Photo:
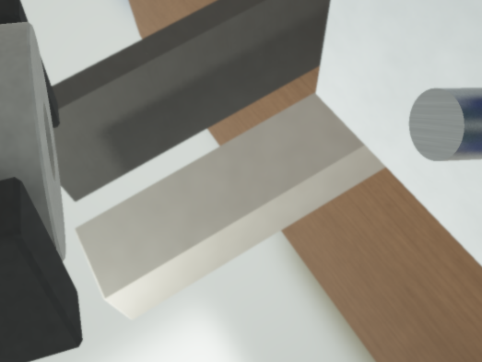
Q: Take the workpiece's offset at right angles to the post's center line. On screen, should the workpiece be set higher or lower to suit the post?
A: higher

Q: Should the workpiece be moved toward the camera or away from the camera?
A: toward the camera

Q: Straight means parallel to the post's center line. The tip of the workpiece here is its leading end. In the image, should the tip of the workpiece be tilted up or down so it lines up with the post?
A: down

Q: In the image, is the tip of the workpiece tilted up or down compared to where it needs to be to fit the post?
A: up

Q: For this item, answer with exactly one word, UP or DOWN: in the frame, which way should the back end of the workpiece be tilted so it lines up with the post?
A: UP
